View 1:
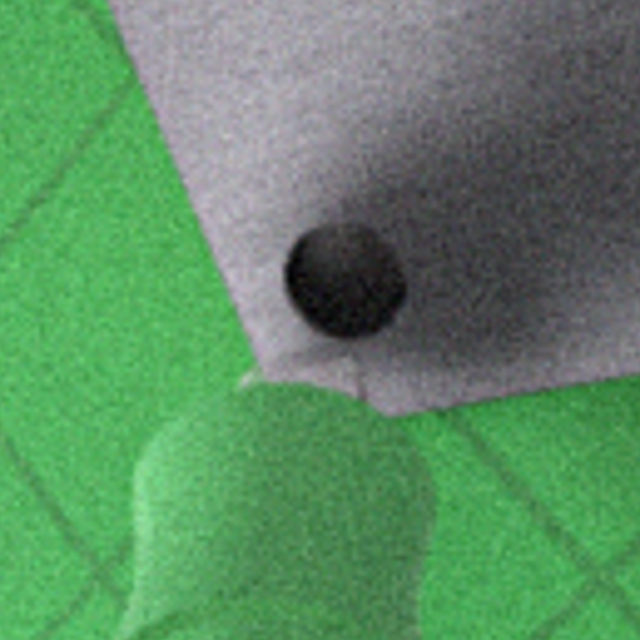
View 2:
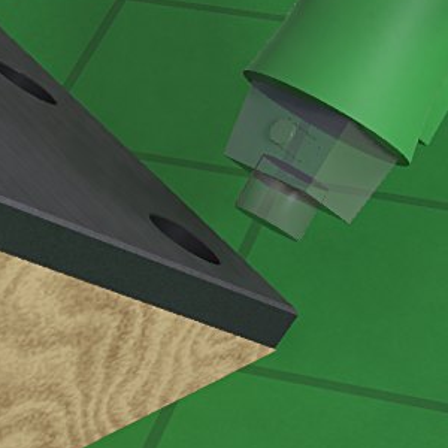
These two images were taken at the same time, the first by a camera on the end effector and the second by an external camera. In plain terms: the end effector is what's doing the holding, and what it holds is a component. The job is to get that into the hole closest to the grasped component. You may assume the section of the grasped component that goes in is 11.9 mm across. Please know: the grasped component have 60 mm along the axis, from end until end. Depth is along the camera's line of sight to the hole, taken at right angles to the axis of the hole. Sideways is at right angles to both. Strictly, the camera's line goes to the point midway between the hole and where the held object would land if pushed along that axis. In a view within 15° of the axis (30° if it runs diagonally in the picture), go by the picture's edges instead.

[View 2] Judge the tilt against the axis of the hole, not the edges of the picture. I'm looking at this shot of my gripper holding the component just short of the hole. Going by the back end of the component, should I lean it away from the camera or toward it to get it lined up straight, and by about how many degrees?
Toward the camera, 14°
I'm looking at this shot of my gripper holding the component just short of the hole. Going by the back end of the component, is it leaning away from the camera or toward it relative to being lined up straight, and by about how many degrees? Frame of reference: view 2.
Away from the camera, 14°
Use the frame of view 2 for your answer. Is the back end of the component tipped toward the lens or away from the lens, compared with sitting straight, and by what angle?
Away from the lens, 14°
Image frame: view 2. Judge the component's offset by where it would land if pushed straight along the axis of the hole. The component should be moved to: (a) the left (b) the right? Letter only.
a
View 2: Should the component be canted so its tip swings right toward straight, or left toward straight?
Left
